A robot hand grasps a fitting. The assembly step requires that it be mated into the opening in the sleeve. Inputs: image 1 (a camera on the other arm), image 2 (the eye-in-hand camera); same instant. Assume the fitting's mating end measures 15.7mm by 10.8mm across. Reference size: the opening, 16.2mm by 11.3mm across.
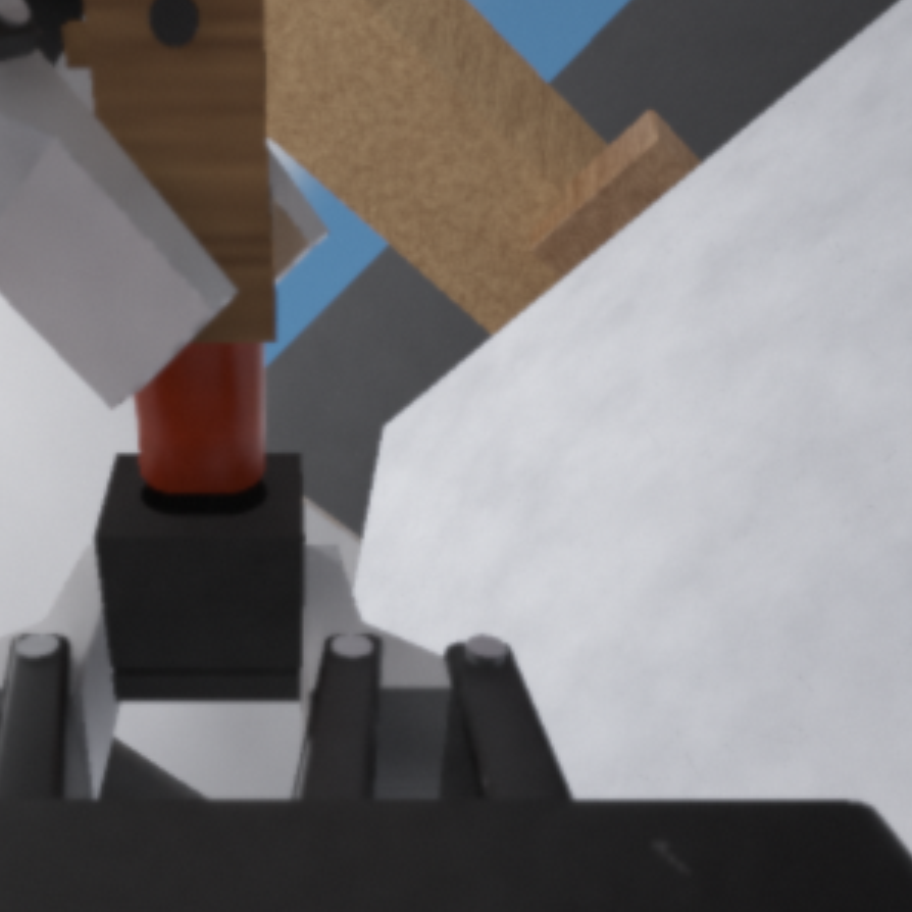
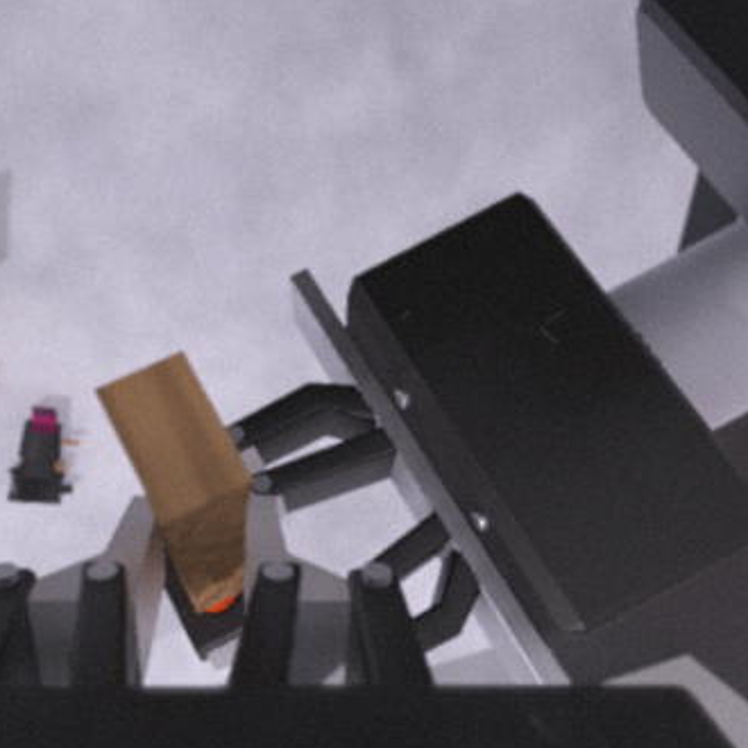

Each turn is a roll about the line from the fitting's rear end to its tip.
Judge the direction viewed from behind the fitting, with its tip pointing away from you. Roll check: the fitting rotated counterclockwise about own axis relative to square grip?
Yes

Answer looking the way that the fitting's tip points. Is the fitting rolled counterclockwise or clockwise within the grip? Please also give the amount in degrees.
27 deg counterclockwise

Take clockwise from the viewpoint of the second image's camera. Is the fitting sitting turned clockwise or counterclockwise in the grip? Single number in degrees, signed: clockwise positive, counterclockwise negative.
-27

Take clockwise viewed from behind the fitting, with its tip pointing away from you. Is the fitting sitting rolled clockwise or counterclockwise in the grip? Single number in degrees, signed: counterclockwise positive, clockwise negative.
27
